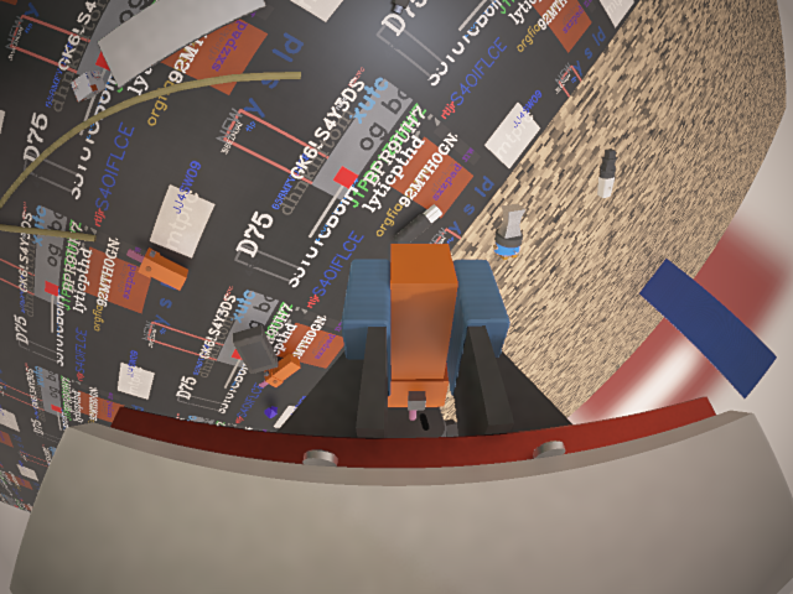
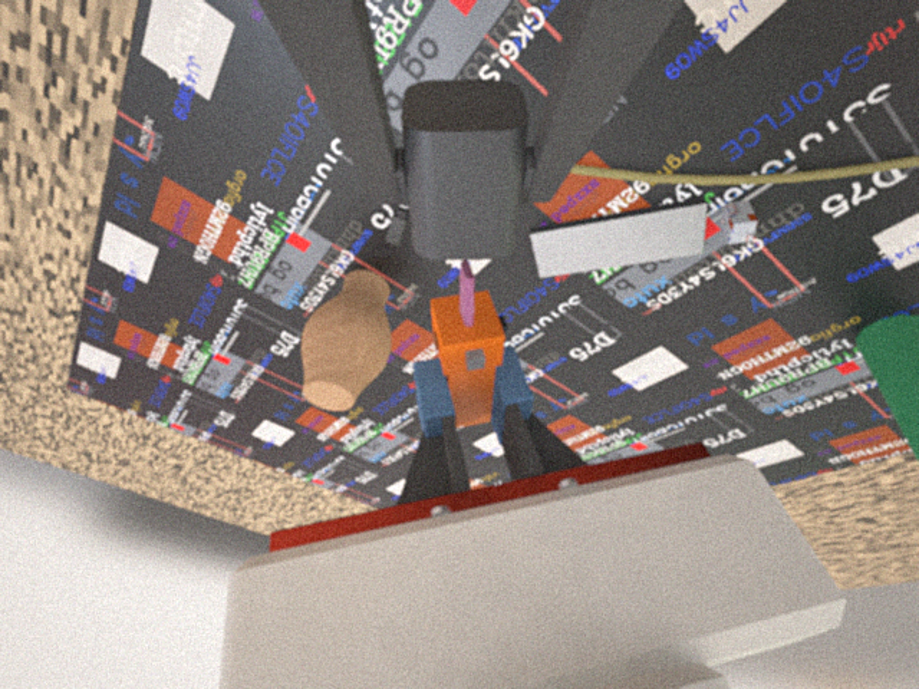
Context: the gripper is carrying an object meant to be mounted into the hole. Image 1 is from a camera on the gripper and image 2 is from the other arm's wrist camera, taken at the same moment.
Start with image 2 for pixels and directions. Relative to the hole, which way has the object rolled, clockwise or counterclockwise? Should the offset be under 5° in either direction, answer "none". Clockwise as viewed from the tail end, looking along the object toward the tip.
clockwise

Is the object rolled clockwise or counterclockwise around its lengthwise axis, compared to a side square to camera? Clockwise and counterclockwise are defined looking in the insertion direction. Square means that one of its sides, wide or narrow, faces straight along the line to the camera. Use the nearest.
clockwise

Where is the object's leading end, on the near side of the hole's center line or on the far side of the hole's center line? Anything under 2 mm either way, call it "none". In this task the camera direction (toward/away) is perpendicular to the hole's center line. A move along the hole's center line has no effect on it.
none
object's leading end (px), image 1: (412,411)
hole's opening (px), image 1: (424,421)
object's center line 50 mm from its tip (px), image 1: (419,307)
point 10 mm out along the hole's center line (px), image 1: (426,408)
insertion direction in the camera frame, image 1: [0.00, 0.80, 0.60]
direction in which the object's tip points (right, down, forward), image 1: [0.00, 0.80, 0.60]
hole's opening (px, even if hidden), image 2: (446,237)
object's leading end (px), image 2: (467,269)
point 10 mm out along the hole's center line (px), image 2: (447,269)
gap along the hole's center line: 10 mm
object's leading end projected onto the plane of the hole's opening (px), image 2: (467,238)
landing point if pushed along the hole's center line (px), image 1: (411,425)
